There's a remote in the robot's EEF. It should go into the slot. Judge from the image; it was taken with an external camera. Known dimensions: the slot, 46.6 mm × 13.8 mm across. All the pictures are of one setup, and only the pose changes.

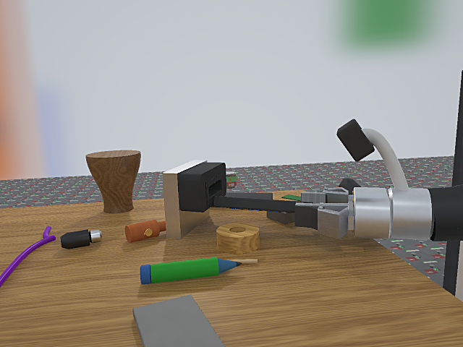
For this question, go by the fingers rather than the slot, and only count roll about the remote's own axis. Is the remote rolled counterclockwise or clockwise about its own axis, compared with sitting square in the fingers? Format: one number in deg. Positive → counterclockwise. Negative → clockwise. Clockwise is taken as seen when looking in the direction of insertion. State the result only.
-19
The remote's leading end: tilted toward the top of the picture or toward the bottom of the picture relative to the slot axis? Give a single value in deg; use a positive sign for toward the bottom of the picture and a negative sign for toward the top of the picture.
-1

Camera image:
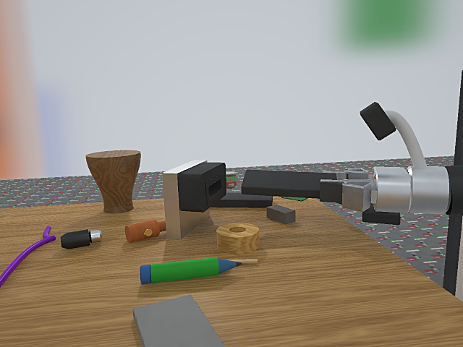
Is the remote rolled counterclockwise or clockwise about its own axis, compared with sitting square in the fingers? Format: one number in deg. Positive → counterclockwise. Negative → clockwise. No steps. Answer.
19
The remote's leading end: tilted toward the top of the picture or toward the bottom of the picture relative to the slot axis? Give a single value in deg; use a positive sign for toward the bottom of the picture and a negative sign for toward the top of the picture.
-1

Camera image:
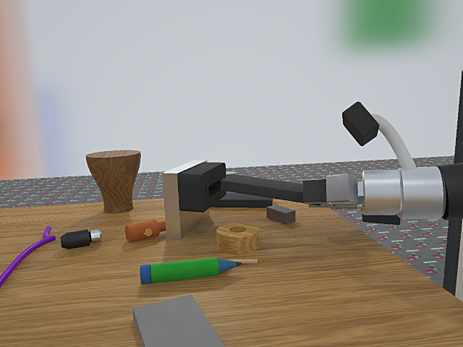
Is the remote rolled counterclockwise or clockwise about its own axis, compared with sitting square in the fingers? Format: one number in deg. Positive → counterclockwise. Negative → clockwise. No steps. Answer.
19
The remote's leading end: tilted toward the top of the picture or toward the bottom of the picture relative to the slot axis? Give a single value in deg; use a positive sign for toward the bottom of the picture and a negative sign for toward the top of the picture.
-6

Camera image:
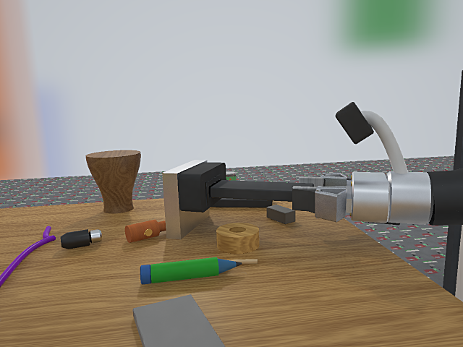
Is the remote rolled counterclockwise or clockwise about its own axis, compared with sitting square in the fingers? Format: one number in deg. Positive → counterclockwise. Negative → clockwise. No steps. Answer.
0
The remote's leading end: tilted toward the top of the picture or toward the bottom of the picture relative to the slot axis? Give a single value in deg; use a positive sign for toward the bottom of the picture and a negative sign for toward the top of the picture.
0

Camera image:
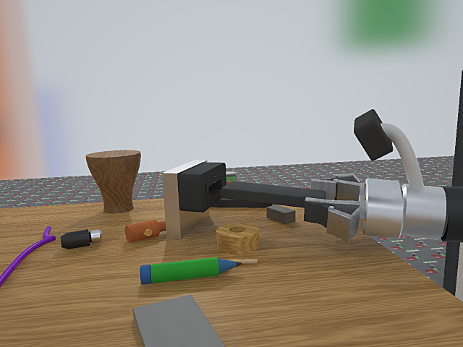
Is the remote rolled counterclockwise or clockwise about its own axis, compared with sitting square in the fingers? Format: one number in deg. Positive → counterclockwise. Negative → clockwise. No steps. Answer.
-12
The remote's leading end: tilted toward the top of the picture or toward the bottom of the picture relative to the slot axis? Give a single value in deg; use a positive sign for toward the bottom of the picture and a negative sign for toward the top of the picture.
-4

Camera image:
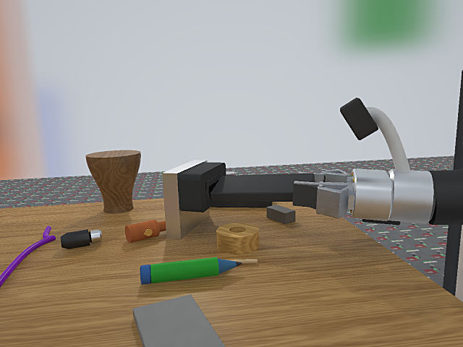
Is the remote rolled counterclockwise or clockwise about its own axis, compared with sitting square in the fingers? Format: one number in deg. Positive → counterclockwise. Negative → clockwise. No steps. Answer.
18
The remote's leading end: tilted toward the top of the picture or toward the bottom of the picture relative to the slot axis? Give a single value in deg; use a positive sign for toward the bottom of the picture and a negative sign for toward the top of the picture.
3

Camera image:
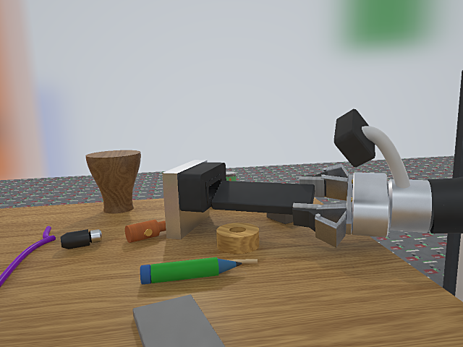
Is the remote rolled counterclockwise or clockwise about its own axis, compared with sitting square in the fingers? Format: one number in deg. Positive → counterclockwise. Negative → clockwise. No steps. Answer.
0
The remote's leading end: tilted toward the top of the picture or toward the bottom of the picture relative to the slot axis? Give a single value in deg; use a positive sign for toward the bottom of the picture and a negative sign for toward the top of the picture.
0

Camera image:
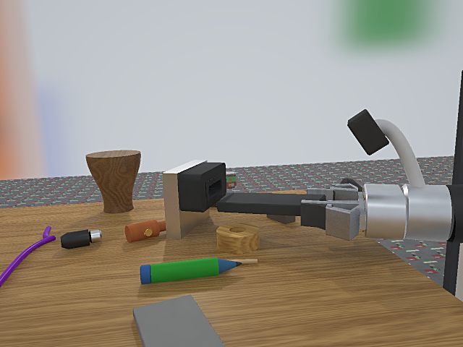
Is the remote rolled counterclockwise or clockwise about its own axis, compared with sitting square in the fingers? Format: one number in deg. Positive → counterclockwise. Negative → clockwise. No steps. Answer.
1
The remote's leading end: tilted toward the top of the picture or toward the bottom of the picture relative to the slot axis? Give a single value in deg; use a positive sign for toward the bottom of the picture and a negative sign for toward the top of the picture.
1
